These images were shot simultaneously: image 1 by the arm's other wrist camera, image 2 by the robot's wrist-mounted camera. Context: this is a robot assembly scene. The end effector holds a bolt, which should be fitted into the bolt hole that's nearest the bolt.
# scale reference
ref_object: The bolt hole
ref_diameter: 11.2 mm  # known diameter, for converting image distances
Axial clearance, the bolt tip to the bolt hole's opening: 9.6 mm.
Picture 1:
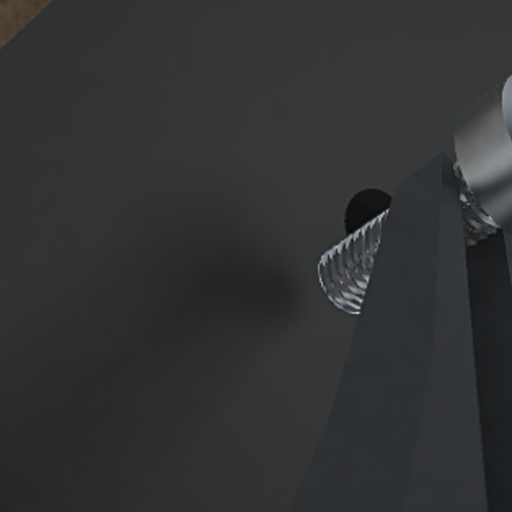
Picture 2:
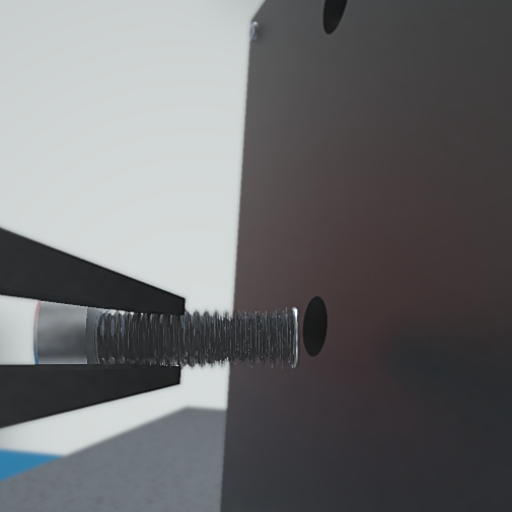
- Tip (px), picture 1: (344, 282)
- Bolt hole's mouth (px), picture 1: (375, 224)
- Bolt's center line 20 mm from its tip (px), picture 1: (445, 217)
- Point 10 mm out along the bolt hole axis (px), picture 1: (414, 213)
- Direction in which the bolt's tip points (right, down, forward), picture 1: [-0.61, 0.44, 0.66]
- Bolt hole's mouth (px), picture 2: (314, 326)
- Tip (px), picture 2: (297, 337)
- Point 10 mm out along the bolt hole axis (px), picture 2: (263, 322)
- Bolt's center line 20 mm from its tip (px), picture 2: (172, 339)
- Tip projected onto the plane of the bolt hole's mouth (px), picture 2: (353, 341)
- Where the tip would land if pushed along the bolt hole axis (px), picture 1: (307, 290)
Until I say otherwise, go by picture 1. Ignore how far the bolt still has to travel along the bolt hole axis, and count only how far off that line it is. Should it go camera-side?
No.
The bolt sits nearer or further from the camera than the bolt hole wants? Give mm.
Nearer, 14.6 mm.
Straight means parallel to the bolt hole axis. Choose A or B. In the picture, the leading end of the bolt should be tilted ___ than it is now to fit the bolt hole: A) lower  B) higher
B
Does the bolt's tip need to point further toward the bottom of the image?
No
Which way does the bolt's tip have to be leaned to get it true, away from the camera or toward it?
Away
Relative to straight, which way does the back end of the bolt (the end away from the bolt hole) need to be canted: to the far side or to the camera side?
Camera side
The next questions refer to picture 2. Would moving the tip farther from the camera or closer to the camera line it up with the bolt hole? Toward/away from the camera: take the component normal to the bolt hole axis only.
Farther
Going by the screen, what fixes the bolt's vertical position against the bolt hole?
Bring it higher
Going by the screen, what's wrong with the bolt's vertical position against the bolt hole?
It's low
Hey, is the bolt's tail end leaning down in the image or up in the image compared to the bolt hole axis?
Down
